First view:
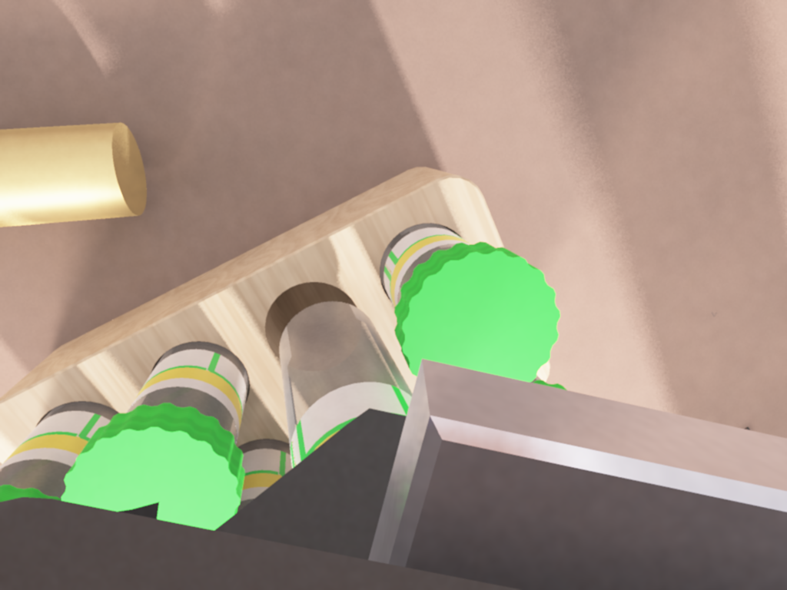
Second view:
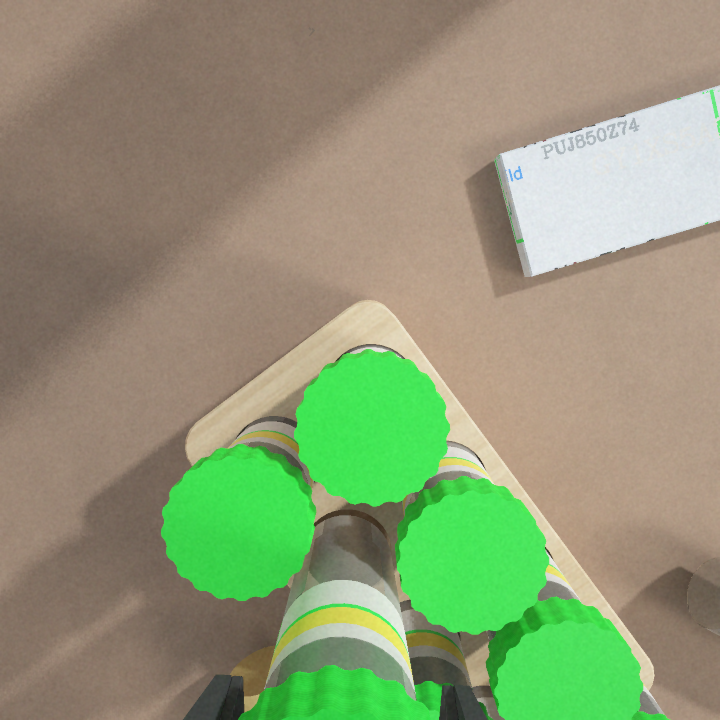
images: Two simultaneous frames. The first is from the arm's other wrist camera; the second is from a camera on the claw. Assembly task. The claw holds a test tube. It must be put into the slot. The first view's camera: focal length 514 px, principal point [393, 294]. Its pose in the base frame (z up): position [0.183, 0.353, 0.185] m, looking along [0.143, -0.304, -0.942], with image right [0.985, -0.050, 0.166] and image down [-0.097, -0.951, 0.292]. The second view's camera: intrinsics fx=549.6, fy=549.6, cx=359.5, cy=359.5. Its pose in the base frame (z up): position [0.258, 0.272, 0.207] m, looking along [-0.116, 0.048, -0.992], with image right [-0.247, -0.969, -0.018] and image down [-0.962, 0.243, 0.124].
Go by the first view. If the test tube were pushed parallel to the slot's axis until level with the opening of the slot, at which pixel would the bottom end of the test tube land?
[327, 329]
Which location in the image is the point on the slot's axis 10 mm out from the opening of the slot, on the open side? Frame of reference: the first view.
[314, 340]
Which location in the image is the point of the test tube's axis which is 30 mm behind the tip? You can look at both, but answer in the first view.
[348, 403]
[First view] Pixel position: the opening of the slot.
[314, 327]
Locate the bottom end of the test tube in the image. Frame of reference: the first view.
[329, 346]
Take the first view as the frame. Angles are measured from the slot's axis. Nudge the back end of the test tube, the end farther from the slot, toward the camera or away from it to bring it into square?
Toward the camera
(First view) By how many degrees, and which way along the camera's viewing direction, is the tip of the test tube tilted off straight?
3° toward the camera
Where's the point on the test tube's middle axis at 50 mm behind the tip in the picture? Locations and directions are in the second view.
[341, 656]
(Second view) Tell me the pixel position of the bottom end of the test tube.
[345, 559]
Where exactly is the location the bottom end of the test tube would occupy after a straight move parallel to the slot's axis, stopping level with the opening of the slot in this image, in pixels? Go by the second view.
[347, 539]
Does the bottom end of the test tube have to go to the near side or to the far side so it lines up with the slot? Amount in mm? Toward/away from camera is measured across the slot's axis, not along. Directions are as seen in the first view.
near side, 1 mm
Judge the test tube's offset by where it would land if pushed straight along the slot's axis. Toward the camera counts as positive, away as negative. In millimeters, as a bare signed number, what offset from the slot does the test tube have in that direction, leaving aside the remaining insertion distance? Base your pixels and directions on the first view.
-1
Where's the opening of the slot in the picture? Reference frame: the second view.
[347, 551]
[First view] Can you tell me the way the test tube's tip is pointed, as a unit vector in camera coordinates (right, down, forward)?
[-0.25, -0.33, 0.91]
